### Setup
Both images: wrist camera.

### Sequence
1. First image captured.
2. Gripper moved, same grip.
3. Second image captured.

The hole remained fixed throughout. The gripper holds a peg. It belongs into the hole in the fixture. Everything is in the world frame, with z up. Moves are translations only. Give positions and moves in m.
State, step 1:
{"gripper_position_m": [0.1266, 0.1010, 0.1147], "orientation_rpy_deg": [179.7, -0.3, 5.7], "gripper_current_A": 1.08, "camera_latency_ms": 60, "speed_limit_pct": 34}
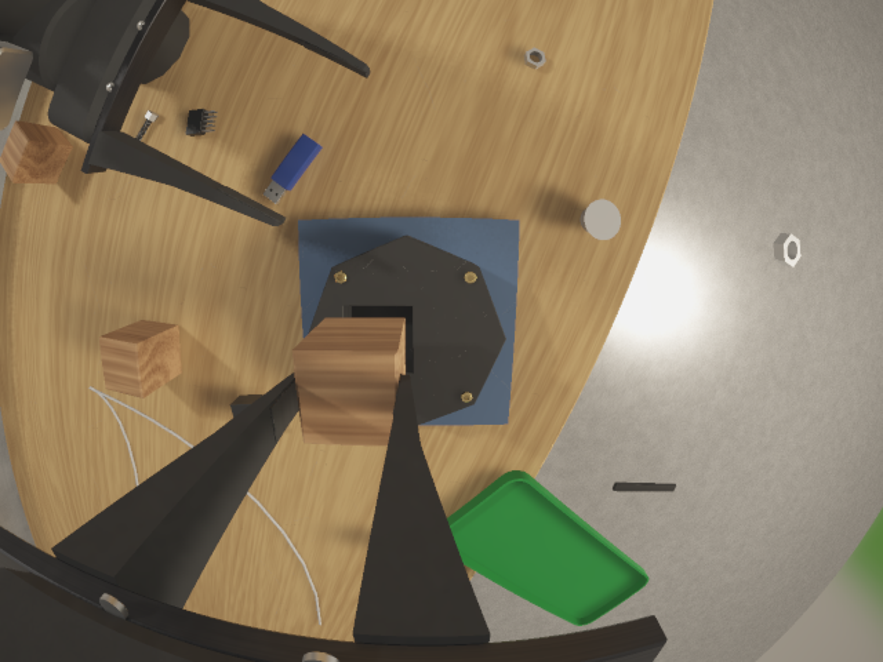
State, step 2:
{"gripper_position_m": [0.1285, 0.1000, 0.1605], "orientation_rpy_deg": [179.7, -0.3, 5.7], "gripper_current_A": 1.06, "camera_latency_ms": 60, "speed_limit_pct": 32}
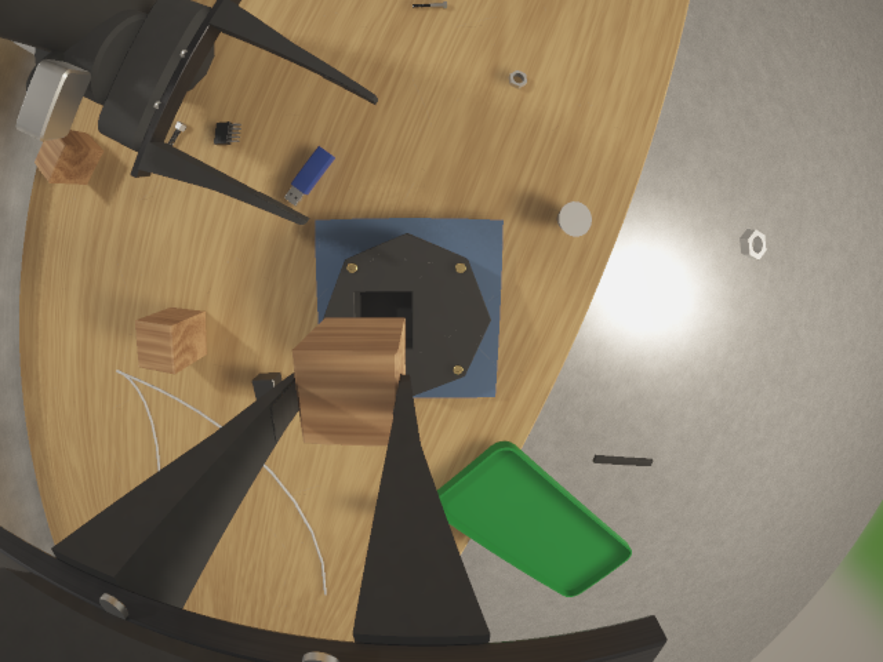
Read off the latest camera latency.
60 ms
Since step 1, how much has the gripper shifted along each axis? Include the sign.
[0.0019, -0.0010, 0.0458]
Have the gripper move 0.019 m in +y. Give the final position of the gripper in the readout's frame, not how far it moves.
[0.1285, 0.1190, 0.1605]
